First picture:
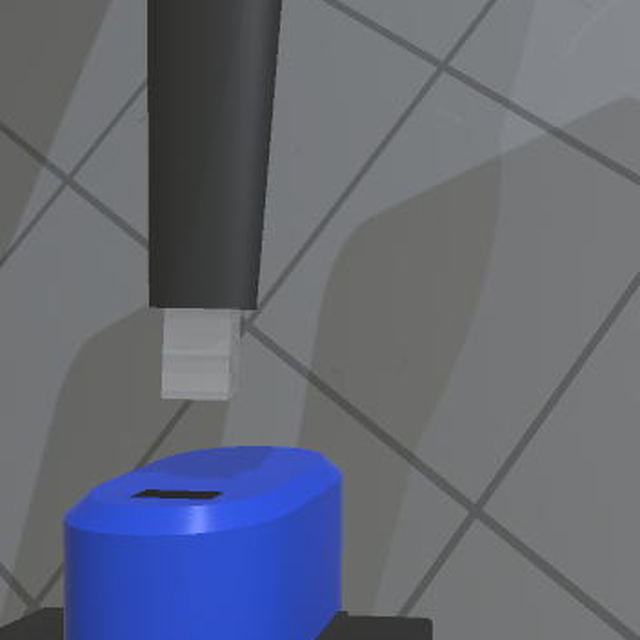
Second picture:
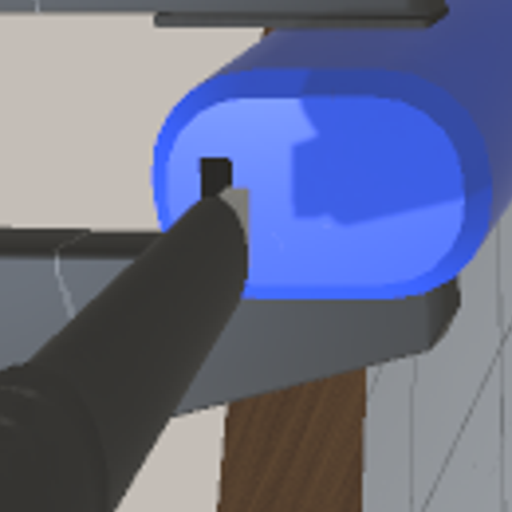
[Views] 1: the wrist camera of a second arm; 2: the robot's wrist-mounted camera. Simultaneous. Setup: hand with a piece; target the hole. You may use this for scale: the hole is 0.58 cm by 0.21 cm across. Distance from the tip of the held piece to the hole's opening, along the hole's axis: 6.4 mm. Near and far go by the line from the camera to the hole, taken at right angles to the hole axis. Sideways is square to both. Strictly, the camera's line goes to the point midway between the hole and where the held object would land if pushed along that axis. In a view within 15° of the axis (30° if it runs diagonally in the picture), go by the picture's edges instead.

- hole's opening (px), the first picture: (178, 494)
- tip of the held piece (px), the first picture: (199, 398)
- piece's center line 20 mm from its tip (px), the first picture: (209, 137)
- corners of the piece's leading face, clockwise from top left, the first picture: (161, 398), (172, 397), (237, 399), (227, 400)
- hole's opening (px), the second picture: (217, 199)
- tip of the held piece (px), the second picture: (239, 225)
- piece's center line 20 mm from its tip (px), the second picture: (152, 336)
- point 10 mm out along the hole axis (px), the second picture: (162, 248)
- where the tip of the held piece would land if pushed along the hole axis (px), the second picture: (271, 195)
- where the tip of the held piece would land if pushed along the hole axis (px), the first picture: (199, 482)
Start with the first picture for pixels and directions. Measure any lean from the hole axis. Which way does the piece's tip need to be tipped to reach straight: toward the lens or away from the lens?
Away from the lens, by 5°.
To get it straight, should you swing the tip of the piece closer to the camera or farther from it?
farther
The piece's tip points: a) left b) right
a
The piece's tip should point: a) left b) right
b
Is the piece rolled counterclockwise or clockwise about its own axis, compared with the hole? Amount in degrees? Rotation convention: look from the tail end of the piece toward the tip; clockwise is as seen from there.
3° clockwise
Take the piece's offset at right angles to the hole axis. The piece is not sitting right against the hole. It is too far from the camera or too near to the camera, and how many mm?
Too far from the camera, by 3.3 mm.
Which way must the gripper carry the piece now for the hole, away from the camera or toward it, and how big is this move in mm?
Toward the camera, 3.3 mm.
